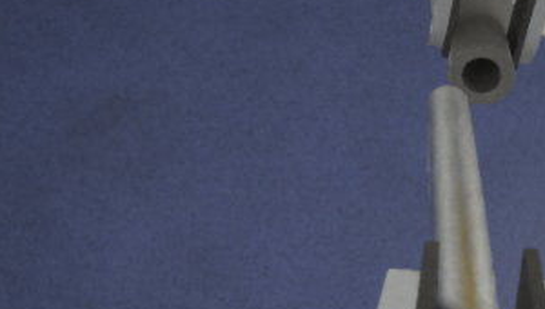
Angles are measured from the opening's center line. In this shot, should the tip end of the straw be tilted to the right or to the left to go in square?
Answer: It should be tilted to the right.

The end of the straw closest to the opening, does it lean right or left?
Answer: It leans left.

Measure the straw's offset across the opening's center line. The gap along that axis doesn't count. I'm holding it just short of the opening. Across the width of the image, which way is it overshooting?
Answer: To the left.

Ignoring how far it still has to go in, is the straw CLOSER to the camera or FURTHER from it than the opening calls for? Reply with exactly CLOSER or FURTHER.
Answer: CLOSER

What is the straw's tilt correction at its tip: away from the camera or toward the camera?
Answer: The tip needs 2.2° away from the camera.

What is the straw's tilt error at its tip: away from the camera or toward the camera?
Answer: The tip is off by 2.2° toward the camera.

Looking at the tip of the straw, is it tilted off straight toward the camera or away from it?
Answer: Toward
